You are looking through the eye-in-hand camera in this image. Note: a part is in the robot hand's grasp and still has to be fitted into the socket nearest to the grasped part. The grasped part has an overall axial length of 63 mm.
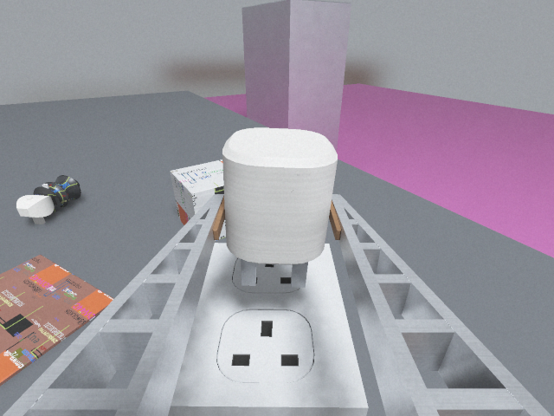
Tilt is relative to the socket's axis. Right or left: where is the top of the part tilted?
right

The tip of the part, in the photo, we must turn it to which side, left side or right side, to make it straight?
right

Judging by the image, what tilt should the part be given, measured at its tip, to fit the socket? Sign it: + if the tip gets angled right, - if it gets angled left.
3°

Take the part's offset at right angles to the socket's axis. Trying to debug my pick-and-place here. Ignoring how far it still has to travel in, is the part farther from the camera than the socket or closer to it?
Farther

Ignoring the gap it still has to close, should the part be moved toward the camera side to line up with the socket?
Yes

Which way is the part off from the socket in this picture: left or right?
right

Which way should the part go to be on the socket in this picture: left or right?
left
